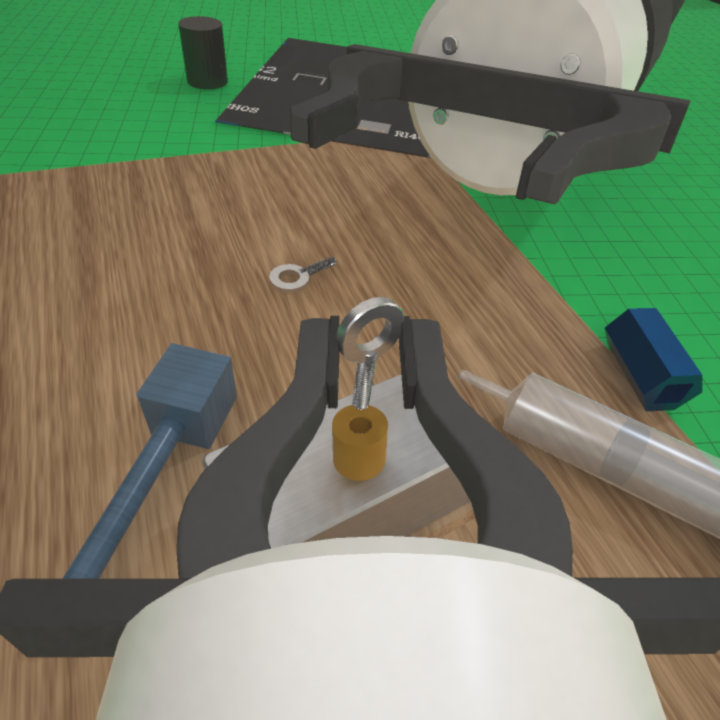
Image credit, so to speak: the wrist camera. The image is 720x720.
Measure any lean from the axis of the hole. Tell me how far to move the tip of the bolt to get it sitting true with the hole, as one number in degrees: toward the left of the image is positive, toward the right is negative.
-5°

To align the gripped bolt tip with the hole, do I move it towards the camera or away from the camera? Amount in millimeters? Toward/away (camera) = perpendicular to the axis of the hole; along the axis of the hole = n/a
towards, 3.7 mm

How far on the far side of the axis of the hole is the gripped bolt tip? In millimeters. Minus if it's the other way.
3.7

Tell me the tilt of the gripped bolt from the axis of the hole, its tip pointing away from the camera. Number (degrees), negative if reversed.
0
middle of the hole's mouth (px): (360, 424)
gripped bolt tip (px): (360, 403)
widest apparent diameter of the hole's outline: 22 px
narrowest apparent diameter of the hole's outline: 17 px
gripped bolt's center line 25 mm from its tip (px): (373, 316)
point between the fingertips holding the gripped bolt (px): (369, 328)
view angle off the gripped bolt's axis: 44°
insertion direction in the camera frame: [-0.02, 0.75, 0.67]
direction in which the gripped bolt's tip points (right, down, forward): [-0.11, 0.74, 0.66]
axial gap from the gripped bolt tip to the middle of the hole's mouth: 2.9 mm
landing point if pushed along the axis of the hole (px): (360, 412)
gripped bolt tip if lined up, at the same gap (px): (360, 415)
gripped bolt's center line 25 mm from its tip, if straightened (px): (362, 316)
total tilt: 5°
